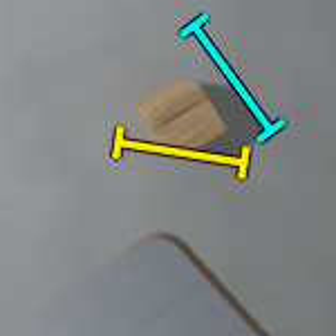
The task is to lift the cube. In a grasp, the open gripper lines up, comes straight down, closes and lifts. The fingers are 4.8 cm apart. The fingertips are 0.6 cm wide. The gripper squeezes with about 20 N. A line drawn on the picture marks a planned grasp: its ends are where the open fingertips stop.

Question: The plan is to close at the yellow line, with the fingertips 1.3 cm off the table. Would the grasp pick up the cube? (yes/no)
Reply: no
